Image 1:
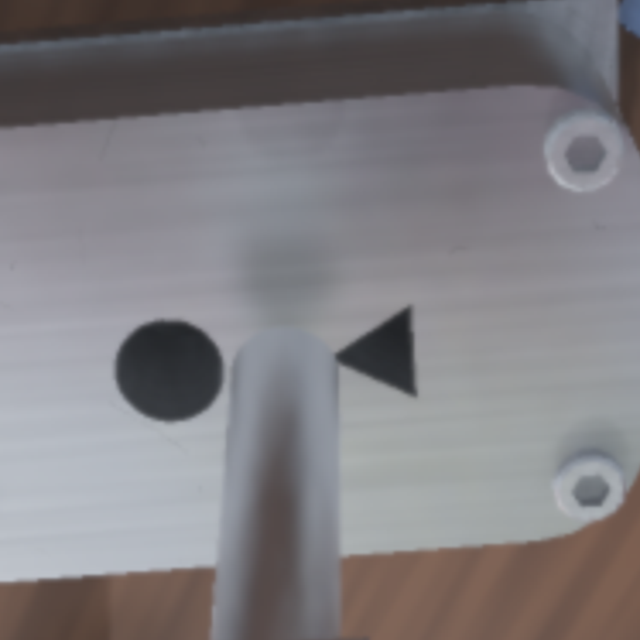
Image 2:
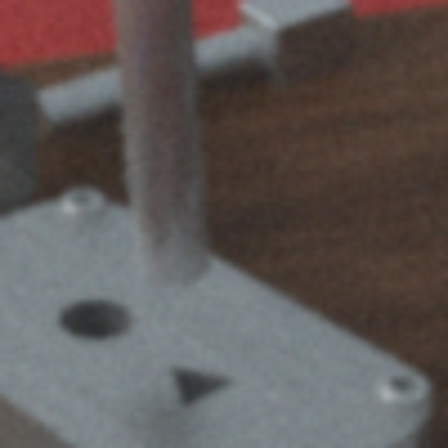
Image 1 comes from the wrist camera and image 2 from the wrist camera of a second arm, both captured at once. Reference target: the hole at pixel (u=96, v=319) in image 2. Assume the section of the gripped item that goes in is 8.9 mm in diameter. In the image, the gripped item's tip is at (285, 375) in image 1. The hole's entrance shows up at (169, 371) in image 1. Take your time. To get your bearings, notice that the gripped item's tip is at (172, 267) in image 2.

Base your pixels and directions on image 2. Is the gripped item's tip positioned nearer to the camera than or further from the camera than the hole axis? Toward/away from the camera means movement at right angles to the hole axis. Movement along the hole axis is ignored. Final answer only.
Nearer
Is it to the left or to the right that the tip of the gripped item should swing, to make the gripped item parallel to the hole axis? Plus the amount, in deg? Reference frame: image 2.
Left, 5°
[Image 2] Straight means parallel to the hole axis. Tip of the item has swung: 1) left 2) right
2
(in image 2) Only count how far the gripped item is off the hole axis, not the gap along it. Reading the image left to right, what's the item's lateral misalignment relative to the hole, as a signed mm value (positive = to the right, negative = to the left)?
+9.2 mm
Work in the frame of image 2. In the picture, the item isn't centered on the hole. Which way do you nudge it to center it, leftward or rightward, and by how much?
Leftward, 9.2 mm
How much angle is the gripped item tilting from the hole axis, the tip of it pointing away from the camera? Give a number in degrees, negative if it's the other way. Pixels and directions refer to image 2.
3
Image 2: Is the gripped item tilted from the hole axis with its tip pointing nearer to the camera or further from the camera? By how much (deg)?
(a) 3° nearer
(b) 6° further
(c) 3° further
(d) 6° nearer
c
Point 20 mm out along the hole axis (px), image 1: (158, 468)
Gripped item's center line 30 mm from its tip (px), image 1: (278, 578)
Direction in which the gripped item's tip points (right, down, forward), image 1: [0.01, -0.59, 0.81]
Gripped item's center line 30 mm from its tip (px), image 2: (156, 42)
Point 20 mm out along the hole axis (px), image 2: (98, 177)
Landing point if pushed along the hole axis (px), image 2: (170, 345)
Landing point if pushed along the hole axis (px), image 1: (284, 326)
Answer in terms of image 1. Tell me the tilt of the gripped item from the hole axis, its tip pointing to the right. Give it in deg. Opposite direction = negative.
1
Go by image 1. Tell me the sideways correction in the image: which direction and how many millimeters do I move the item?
Left, 9.7 mm
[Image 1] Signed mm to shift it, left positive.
9.7 mm
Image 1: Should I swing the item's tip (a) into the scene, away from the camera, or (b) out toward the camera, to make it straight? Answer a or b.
a
